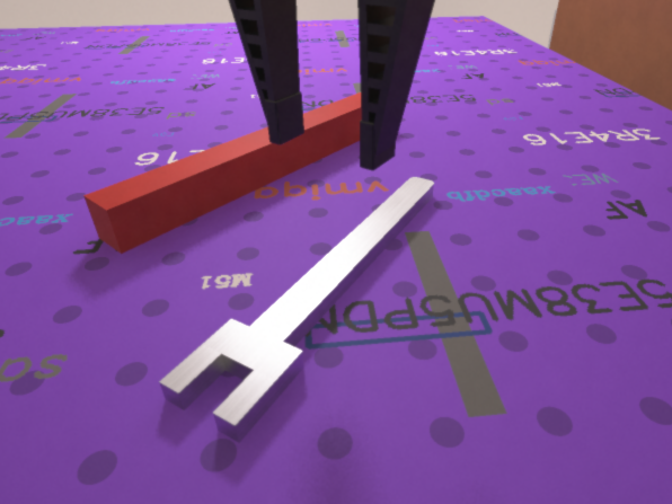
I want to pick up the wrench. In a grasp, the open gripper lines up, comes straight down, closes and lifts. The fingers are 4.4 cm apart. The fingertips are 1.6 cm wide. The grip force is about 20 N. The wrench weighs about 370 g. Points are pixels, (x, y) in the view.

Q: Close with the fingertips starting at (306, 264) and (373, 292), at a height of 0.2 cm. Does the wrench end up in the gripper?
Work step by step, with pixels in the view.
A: Way in: clear.
The fingers overlap it by 0.8 cm from their tips.
Width at the pads: 1.8 cm
Once gripped, the pads press on it head-on.
Weight: about 370 g
Center of mass: (334, 274), 0.3 cm horizontally from the middle of where it's gripped
The pads can hold that.
Answer: Yes.
